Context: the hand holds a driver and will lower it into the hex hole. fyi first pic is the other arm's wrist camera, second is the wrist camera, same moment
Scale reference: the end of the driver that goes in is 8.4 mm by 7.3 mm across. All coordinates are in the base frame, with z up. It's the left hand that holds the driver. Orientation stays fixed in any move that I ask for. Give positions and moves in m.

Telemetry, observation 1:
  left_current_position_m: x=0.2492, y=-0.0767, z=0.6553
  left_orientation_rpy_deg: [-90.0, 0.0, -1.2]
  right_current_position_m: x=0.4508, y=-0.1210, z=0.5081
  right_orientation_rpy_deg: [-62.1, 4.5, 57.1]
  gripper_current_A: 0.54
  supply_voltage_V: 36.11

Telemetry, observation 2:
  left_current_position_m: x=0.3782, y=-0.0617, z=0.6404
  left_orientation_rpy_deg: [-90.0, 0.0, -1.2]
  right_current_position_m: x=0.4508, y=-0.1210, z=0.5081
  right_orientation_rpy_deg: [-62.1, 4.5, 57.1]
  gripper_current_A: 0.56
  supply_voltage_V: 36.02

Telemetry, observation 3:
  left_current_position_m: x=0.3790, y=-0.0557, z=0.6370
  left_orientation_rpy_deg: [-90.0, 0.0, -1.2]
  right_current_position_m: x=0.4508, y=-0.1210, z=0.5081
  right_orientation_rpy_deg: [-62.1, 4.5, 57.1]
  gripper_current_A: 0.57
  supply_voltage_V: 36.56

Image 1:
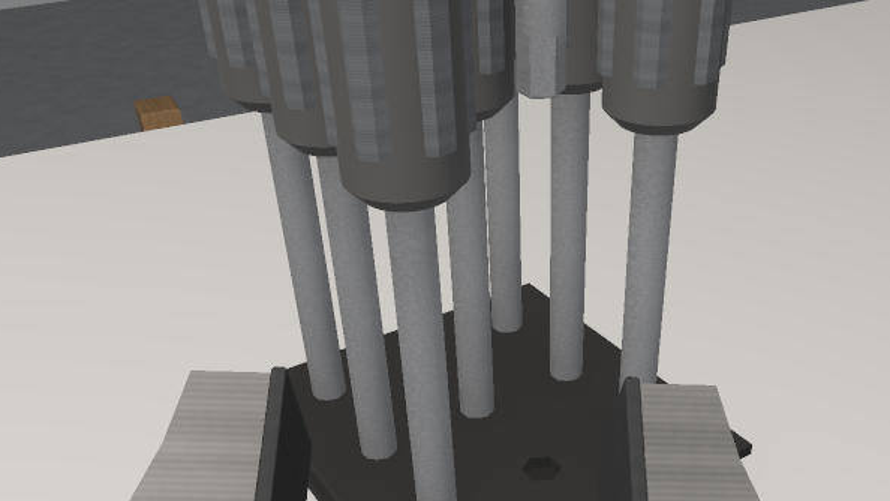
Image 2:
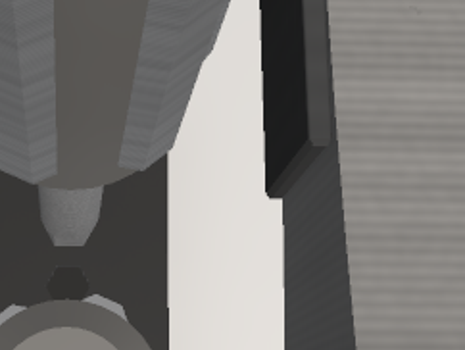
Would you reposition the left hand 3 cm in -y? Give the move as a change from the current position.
x=0.0000, y=-0.0300, z=0.0000
